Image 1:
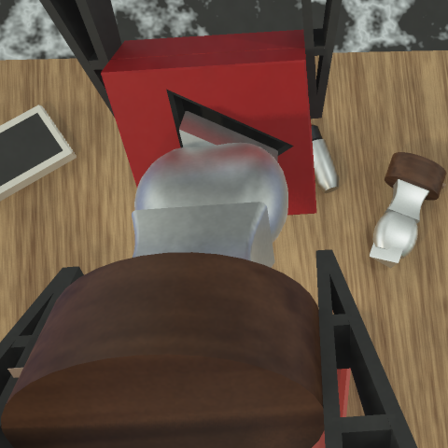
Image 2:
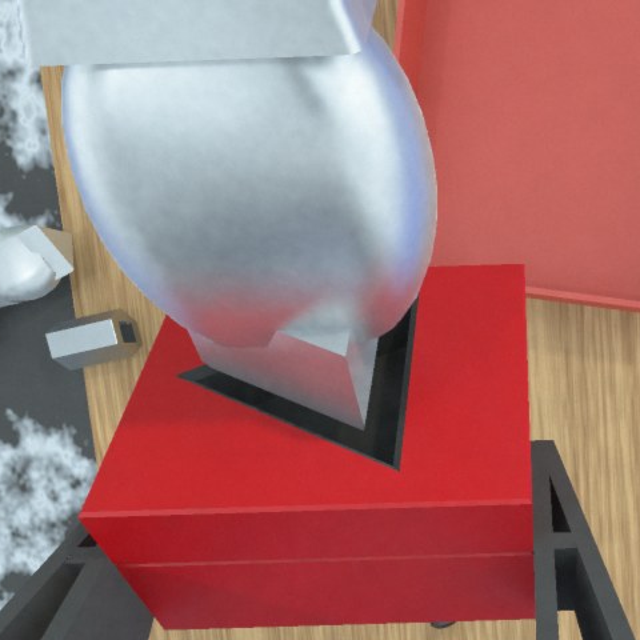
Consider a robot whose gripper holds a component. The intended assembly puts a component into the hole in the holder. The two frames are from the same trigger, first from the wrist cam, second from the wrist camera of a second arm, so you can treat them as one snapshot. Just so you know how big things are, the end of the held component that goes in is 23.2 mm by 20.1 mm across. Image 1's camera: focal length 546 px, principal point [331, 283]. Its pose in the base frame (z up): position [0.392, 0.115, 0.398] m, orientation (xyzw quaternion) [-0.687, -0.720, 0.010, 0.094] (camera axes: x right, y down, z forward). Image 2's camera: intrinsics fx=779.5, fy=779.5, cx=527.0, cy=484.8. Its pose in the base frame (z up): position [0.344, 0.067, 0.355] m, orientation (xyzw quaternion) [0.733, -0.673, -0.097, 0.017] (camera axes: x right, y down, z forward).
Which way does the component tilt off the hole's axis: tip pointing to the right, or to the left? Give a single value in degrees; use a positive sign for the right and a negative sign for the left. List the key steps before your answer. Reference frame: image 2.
Tip at [319, 363]
30 mm back along its center line: [239, 101]
If it were straight, that would be at [241, 101]
The difference has a component of 1.1 px to the left
At about 11.89 px/mm, that's 1.1 / 11.89 = 0.1 mm
Its tail end leans asin(0.1 / 30) = 0° that way
So: 0
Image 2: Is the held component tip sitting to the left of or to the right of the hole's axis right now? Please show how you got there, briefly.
Tip at [319, 363], hole at [332, 370]
Gap along the axis ≈ 1.1 mm
Pushed straight in, it lands at [321, 370]
Its miss has a component of 9.7 px to the left
Scale that way ≈ 8.72 px/mm
Offset = 9.7 / 8.72 = 1.1 mm
So: left
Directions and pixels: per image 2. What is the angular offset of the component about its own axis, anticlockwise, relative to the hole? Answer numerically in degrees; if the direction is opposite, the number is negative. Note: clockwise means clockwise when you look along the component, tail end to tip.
0
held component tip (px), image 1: [223, 152]
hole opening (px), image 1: [219, 150]
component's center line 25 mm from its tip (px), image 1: [212, 207]
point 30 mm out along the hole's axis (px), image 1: [204, 218]
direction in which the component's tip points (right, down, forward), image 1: [-0.06, -0.65, 0.76]
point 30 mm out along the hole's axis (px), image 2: [258, 113]
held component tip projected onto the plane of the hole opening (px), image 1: [224, 150]
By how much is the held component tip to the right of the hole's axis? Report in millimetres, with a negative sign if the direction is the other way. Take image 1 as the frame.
1.1
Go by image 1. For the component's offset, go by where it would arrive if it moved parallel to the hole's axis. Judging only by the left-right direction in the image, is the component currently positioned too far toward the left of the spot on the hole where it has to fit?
No
